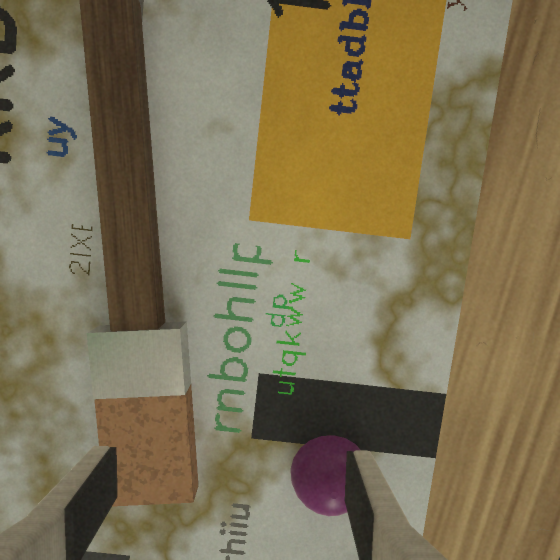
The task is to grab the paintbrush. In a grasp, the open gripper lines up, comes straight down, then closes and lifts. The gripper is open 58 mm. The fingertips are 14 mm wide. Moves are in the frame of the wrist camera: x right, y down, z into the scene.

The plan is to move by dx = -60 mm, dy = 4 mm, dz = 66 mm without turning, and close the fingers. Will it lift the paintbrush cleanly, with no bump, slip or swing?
No.
